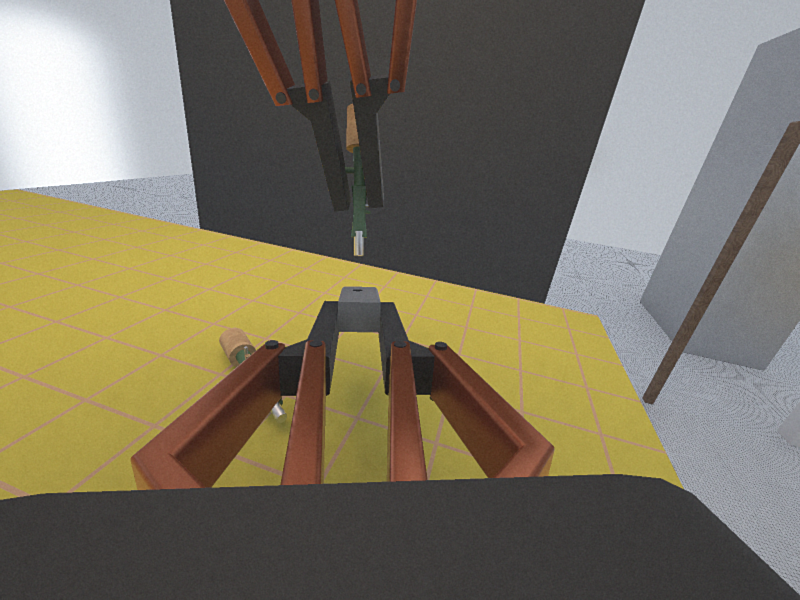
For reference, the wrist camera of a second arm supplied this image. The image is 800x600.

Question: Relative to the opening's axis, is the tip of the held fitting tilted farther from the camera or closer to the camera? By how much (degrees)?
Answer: Closer, 10 degrees

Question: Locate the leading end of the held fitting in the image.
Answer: (358, 255)

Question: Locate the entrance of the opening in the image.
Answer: (357, 290)

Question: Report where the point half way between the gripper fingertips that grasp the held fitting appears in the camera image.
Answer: (359, 203)

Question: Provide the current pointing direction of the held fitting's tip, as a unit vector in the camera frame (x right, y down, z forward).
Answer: [-0.02, 1.00, 0.05]

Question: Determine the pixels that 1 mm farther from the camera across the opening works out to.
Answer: 0.4

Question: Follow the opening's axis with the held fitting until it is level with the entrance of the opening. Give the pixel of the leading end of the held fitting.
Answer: (358, 285)

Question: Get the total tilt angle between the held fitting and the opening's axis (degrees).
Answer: 10 degrees
